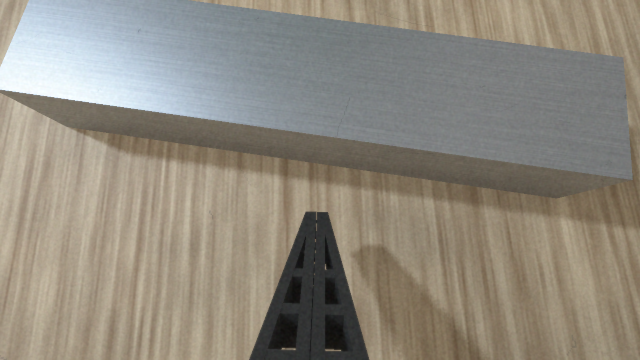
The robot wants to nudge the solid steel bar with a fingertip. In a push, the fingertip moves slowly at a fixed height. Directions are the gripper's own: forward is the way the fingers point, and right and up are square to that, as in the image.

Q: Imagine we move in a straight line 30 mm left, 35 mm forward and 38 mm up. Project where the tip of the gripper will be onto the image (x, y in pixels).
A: (237, 74)

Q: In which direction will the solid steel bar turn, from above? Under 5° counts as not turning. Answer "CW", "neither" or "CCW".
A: CW

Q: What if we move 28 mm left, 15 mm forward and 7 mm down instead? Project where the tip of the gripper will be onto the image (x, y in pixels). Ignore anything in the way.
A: (243, 211)

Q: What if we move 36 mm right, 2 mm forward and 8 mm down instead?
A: (420, 239)
